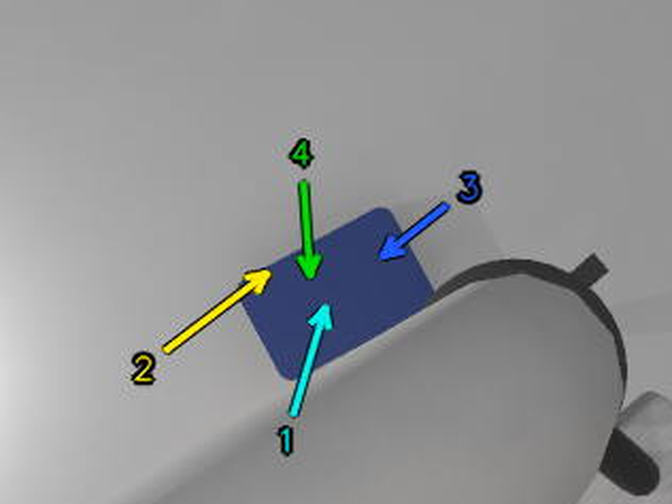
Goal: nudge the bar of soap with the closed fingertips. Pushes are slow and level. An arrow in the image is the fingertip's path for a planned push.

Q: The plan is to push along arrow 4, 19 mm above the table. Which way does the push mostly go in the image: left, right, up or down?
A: down

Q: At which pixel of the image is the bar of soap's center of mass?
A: (337, 293)

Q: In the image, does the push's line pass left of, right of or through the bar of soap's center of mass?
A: Left of it

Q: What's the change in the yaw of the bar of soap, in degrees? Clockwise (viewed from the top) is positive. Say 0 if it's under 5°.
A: -16
